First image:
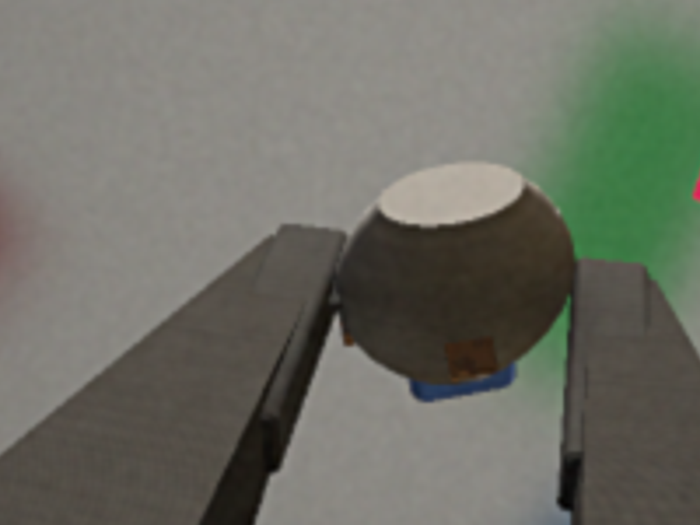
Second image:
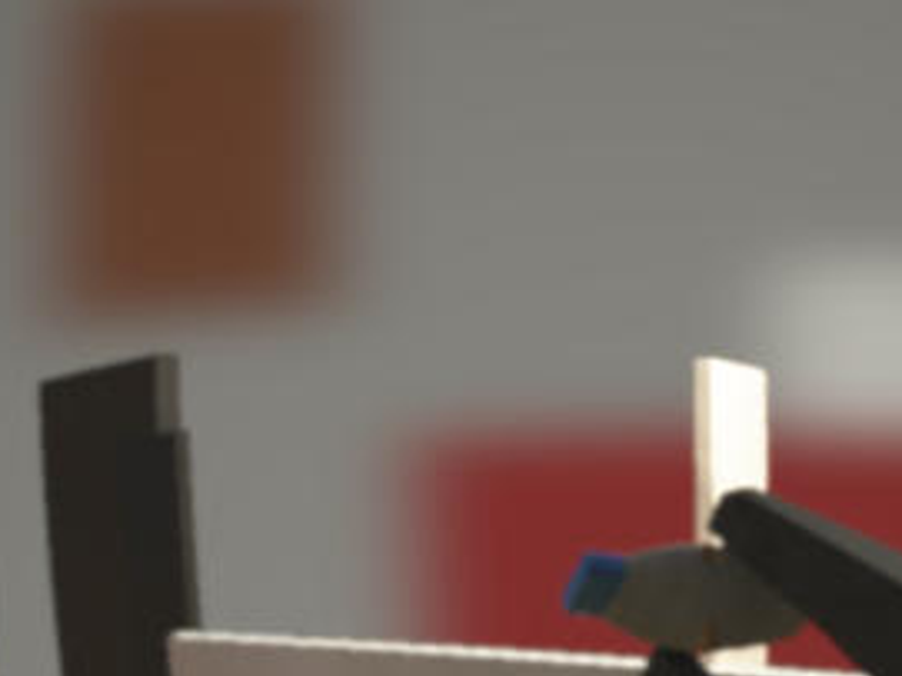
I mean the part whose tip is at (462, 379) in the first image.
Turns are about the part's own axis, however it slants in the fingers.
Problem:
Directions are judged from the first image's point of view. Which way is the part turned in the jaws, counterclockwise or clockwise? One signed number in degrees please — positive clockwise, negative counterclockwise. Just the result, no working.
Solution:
-18

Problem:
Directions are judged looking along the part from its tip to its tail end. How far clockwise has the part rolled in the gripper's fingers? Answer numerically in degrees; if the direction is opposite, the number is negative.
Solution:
+18

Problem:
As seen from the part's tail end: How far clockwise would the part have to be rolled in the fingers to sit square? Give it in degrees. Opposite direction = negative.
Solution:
+18

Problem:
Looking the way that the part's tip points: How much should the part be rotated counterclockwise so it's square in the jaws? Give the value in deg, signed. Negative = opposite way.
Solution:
-18
